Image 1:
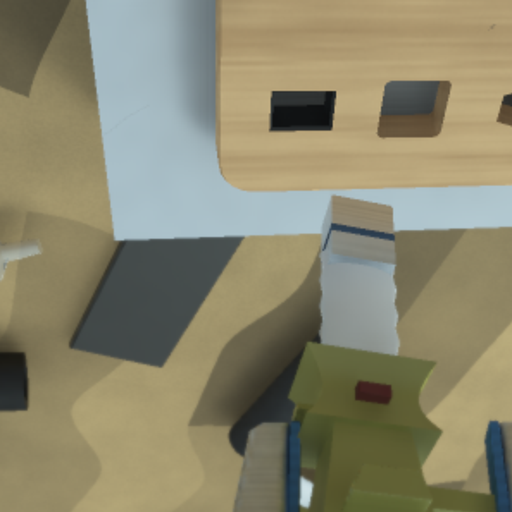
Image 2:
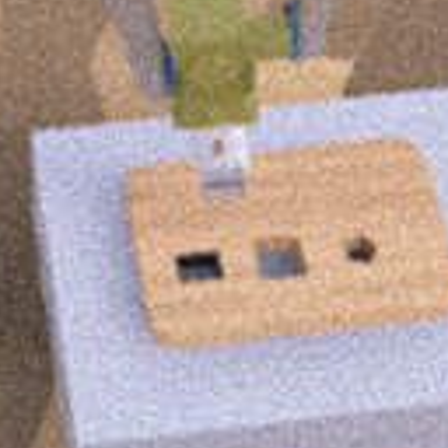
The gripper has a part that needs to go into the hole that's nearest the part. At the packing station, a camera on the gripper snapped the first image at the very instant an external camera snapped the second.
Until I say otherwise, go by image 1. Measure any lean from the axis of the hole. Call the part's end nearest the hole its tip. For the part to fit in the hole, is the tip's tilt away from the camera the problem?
Yes

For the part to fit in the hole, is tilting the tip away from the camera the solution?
No

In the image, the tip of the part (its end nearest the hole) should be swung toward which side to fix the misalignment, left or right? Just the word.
left

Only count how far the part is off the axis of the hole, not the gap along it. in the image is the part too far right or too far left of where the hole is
too far right

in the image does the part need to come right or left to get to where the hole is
left

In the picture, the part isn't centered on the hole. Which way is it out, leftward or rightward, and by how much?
Rightward, 5.1 mm

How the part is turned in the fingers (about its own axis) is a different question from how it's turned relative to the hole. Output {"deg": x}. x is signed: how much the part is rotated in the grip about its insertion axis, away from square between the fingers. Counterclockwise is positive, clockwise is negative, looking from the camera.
{"deg": -14}

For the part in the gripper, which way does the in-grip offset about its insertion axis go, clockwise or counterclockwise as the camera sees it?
clockwise

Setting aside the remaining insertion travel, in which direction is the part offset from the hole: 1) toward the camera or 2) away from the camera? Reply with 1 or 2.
1

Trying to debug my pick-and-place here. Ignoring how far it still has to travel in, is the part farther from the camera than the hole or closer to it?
Closer

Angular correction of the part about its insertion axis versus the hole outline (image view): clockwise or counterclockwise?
counterclockwise

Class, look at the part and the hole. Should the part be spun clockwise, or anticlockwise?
anticlockwise
